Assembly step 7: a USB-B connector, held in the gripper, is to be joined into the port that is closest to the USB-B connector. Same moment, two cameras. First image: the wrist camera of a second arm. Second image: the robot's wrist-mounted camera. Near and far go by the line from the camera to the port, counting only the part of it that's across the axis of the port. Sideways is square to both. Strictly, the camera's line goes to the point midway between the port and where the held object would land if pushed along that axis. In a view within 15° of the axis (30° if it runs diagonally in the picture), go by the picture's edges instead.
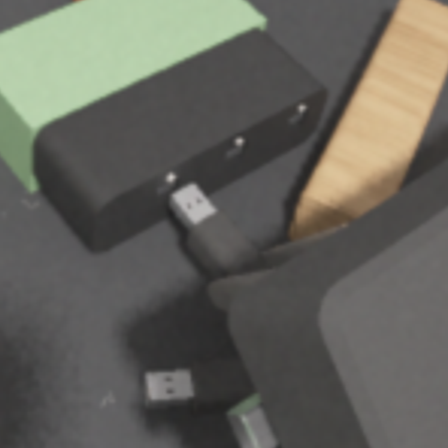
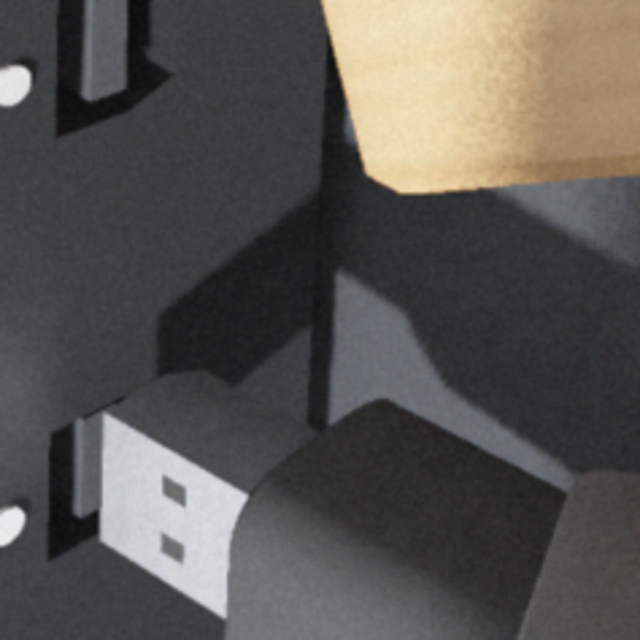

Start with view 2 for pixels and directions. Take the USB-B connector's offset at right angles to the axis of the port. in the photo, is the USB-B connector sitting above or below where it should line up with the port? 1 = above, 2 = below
1

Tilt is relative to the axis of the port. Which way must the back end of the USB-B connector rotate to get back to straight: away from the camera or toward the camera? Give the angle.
Toward the camera, 4°

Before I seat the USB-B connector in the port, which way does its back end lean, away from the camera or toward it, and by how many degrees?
Away from the camera, by 4 degrees.

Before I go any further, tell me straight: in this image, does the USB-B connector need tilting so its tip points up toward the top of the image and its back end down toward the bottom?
Yes

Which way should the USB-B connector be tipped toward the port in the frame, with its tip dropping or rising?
rising
